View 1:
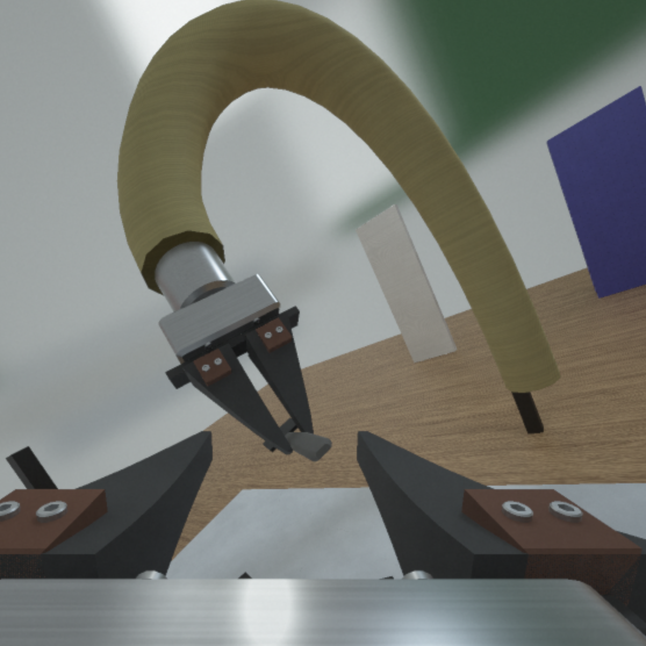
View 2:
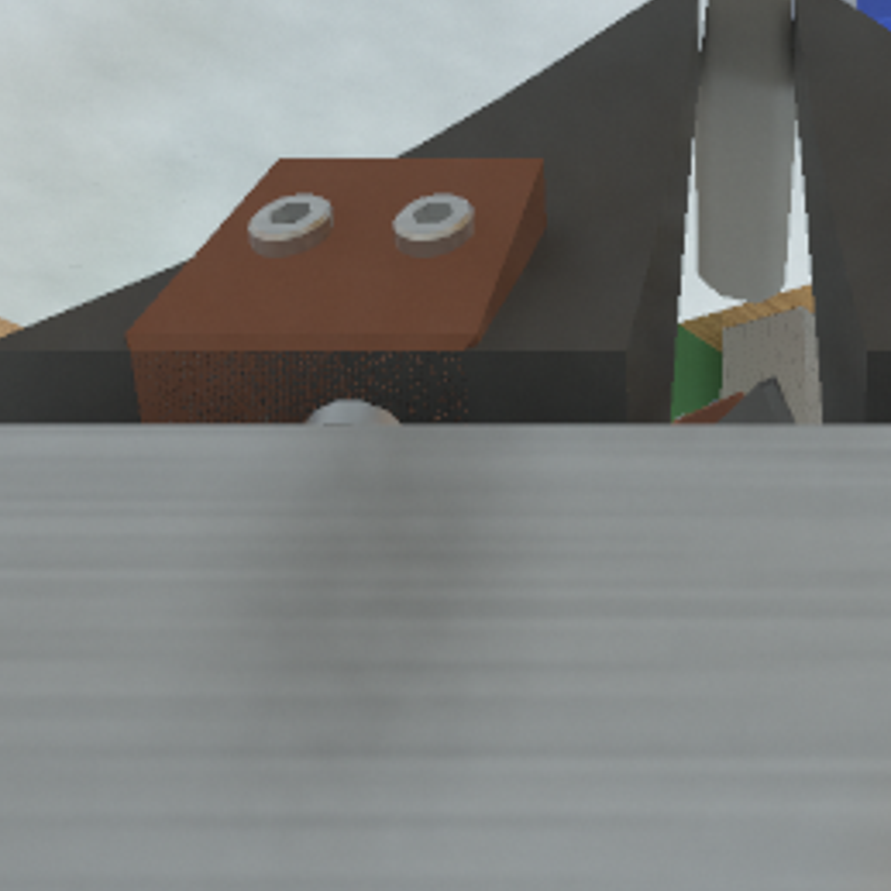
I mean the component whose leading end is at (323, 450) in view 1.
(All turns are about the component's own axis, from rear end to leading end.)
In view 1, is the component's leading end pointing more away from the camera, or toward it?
toward
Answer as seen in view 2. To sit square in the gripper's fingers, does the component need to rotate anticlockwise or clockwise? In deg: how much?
13° anticlockwise
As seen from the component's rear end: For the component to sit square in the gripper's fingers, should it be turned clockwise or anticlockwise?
anticlockwise
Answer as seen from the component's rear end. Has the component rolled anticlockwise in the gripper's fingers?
no
